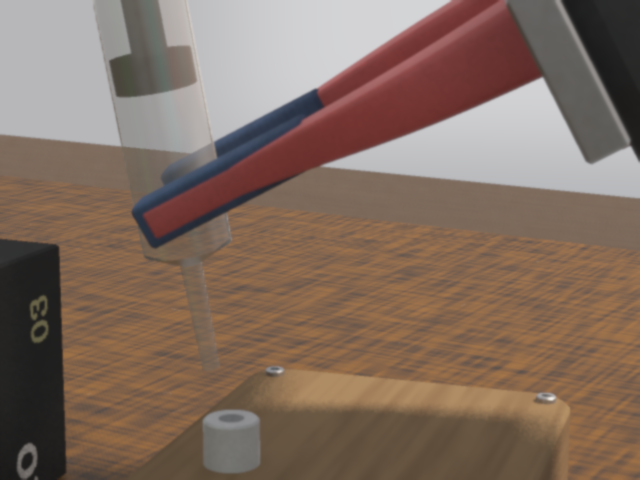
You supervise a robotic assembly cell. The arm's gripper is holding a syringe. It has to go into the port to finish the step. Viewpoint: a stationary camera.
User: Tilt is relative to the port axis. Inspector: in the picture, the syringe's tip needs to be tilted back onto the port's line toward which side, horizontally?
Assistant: Left
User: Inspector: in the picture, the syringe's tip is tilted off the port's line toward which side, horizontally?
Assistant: Right
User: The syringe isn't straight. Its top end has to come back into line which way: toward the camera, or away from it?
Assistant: away
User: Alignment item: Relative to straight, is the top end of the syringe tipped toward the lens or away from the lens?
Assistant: The top end is tipped 1.6° toward the lens.
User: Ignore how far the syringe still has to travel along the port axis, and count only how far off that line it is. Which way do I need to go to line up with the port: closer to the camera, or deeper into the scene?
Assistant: Deeper into the scene.
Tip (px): [211, 367]
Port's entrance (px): [231, 418]
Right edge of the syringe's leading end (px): [219, 366]
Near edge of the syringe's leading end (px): [211, 370]
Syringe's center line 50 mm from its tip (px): [158, 96]
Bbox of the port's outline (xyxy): [218, 414, 244, 422]
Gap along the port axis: 10.0 mm
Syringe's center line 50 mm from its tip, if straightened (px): [208, 90]
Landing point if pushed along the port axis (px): [211, 420]
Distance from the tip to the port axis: 3.8 mm
